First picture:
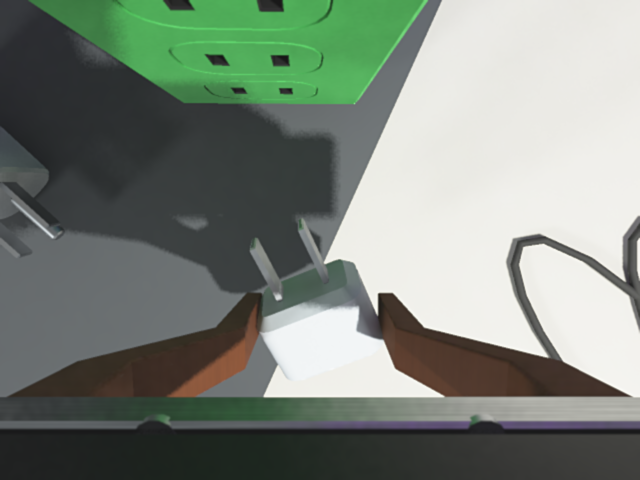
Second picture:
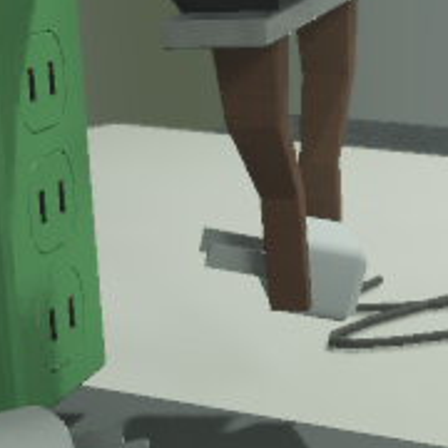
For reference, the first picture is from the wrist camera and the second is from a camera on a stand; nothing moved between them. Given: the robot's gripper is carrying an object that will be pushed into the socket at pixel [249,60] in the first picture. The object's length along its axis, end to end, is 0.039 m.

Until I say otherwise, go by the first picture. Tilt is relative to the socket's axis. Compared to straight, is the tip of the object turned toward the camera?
Yes
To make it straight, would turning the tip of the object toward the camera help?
No
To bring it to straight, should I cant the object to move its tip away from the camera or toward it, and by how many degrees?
Tip away from the camera, 15.2°
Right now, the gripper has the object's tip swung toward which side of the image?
Left
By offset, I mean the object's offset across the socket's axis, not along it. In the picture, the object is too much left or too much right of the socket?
Too much right
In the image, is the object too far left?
No
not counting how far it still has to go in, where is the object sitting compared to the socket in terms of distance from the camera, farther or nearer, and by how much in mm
farther, 12.0 mm
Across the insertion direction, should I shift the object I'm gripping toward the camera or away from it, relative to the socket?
I should shift it toward the camera.
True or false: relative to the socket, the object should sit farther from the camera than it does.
False
